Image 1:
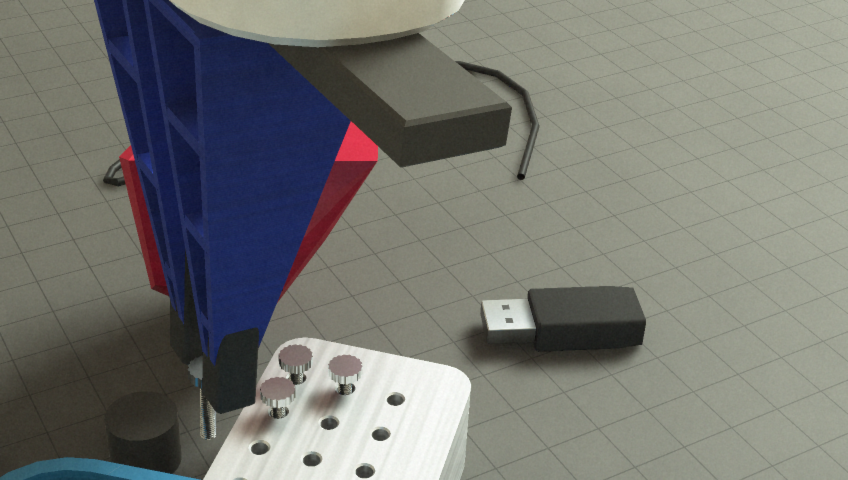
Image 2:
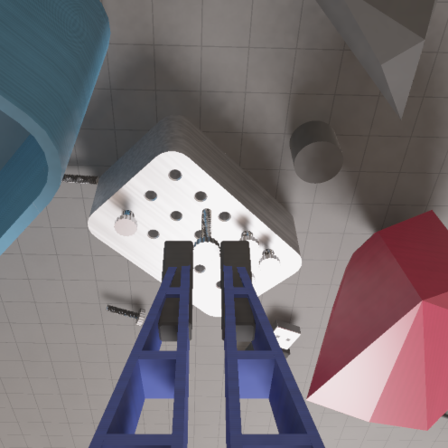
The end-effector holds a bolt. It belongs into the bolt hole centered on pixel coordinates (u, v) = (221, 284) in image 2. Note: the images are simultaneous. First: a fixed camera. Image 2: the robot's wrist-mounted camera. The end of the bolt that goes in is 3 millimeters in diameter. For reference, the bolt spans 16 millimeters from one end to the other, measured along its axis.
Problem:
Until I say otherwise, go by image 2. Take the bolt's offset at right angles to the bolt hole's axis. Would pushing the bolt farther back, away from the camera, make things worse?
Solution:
No
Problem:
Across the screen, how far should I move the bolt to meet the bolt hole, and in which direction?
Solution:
4.2 mm to the right
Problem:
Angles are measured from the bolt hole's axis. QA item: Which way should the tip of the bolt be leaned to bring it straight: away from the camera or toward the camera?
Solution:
The tip should be leaned 3° away from the camera.
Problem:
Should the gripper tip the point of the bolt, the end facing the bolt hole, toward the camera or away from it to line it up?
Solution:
Away from it
